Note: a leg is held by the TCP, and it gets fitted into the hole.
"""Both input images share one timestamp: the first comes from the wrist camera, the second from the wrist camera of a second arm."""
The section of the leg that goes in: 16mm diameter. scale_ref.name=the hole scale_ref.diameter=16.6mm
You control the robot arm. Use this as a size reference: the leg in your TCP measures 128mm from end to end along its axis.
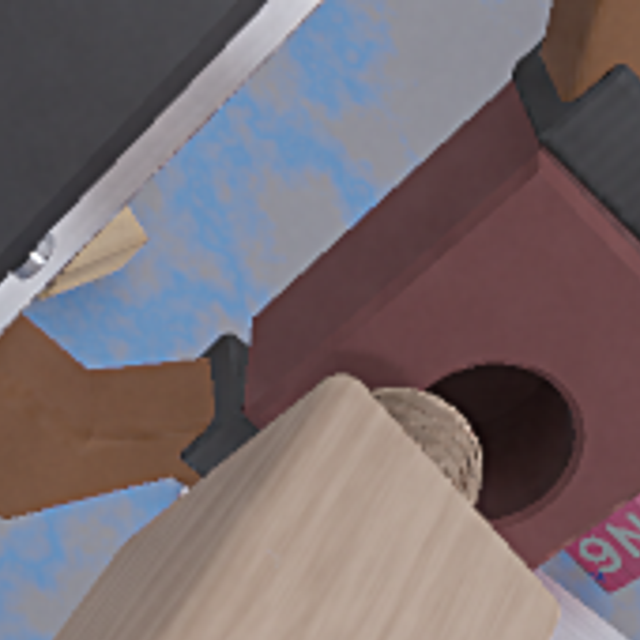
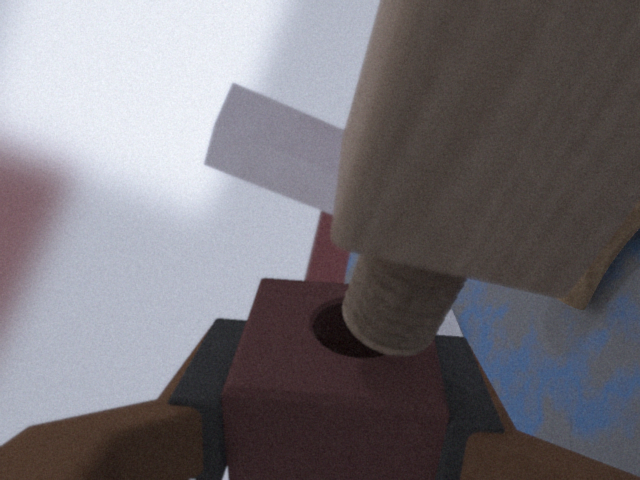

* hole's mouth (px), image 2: x=358, y=324
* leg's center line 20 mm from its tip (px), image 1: x=339, y=564
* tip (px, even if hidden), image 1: x=398, y=462
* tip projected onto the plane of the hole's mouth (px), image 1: x=396, y=428
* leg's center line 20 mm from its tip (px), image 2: x=431, y=223
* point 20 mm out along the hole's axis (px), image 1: x=495, y=549
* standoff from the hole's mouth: 7.3 mm
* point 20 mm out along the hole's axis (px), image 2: x=367, y=226
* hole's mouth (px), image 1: x=483, y=448
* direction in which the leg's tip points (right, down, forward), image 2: [-0.21, 0.75, 0.62]
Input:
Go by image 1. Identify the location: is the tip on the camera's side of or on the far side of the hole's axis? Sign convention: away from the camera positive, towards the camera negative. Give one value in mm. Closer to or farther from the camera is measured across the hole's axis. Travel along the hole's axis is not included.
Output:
-3.5
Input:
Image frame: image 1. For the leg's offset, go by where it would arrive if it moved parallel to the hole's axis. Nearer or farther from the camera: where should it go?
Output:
farther
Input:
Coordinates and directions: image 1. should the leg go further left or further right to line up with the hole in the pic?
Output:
further right
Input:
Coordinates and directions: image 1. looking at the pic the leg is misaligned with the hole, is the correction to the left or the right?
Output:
to the right
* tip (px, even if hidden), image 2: x=387, y=318
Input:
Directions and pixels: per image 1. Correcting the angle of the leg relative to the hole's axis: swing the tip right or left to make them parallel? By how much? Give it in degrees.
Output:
15.0° left
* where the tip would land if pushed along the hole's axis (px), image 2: x=383, y=353
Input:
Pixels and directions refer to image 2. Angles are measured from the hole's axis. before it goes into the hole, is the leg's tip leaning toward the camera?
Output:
no
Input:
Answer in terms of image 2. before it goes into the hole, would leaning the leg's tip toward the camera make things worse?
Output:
no
